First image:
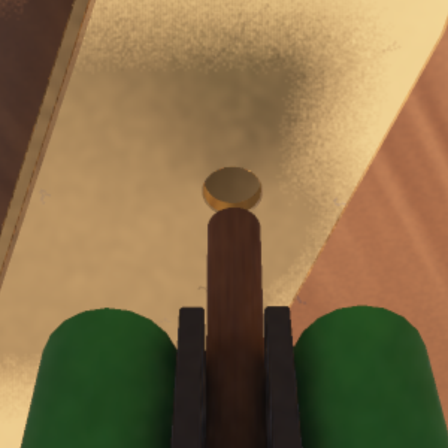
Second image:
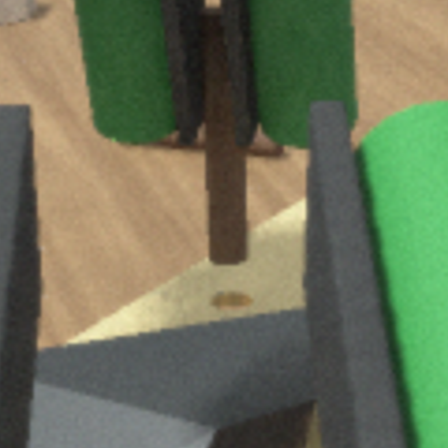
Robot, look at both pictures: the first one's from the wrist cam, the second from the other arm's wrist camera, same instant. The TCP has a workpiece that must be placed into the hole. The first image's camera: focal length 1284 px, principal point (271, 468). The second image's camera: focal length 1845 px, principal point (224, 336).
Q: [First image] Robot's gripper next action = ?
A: It's lined up and straight, so slide it straight in.
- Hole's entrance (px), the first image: (232, 191)
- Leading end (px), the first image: (234, 228)
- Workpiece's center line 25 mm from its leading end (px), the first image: (236, 430)
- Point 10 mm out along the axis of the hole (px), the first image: (233, 259)
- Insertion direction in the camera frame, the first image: [-0.03, -0.76, 0.65]
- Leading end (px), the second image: (228, 258)
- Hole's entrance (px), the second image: (231, 300)
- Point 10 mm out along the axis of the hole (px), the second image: (228, 226)
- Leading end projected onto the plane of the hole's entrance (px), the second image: (230, 301)
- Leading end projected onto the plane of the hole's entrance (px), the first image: (233, 189)
